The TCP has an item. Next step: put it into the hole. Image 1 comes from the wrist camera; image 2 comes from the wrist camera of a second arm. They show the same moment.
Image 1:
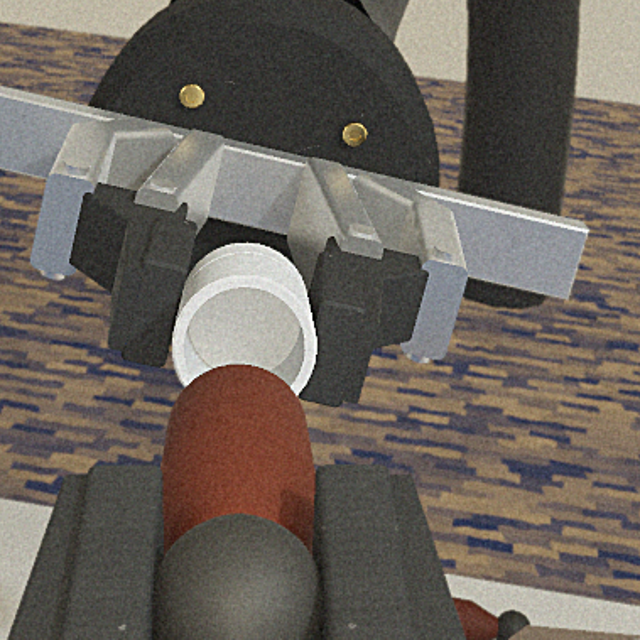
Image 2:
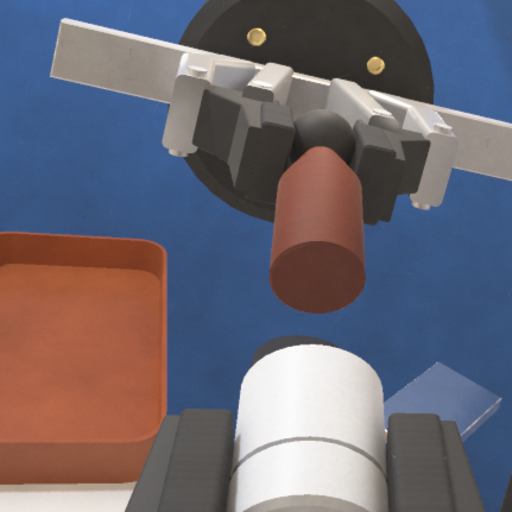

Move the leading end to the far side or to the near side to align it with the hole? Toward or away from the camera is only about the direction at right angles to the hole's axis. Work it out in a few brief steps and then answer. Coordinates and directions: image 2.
Image 2: leading end at [317, 280], hole at [312, 393]
Image 1: leading end at [237, 432], hole at [244, 347]
Let g be the gap along the axis, d the offset away from image 2's camera, and s the offset to the right in image 2
s ≈ 0.2 mm
In image 2 it looks 18.4 mm out along the axis: 0.76 g - 0.65 d = 18.4
In image 1 it looks 9.7 mm out along the axis: 0.27 g + 0.94 d - 0.23 s = 9.7
Solving: g = 26.6 mm, d = 2.7 mm
Answer: Near side
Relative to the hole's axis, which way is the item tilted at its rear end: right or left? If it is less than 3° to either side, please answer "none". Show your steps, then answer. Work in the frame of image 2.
Leading end at [317, 280]
30 mm back along its center line: [320, 177]
If it were straight, that would be at [320, 177]
The difference has a component of 0.9 px left
At about 4.99 px/mm, that's 0.9 / 4.99 = 0.2 mm
Its rear end leans asin(0.2 / 30) = 0° that way
Answer: none
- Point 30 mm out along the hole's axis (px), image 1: [244, 421]
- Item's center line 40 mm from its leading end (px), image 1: [237, 596]
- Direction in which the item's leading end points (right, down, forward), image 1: [-0.04, -0.03, 1.00]
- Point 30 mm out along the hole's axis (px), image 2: [316, 254]
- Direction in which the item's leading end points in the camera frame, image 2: [0.02, 0.52, -0.85]
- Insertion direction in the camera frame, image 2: [0.02, 0.52, -0.85]
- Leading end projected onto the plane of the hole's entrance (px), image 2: [313, 405]
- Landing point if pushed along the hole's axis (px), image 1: [238, 365]
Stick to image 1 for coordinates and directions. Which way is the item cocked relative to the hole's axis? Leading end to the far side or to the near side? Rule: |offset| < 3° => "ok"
ok
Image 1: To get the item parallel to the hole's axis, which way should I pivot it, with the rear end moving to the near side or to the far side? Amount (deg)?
0°
